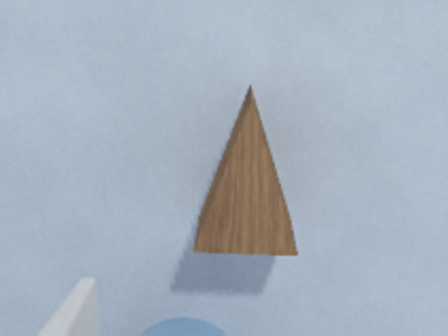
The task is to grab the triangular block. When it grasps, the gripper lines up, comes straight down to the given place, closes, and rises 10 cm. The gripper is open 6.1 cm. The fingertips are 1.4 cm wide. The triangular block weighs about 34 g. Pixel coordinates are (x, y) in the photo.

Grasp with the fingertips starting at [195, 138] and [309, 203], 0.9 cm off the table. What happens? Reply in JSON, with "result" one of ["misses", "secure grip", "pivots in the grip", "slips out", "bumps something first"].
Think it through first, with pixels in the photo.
Way in: clear.
The fingers overlap it by 3.1 cm from their tips.
Width at the pads: 3.6 cm
Once gripped, the pads press on it about 20° from head-on.
Weight: about 34 g
Center of mass: [247, 188], 0.5 cm horizontally from the middle of where it's gripped
The pads can hold that.
Answer: {"result": "secure grip"}
